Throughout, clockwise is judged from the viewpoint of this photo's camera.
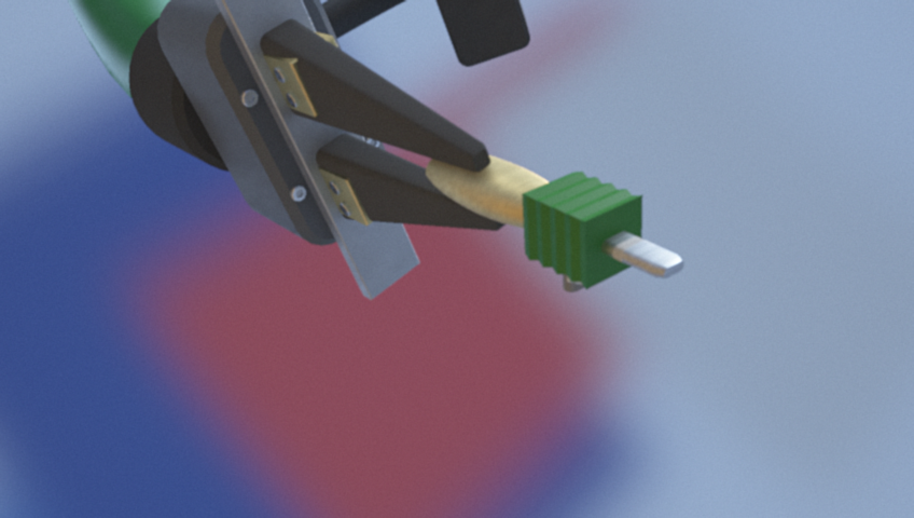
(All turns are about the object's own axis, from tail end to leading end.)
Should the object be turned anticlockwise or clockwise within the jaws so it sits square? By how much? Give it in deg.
15.3 degrees anticlockwise
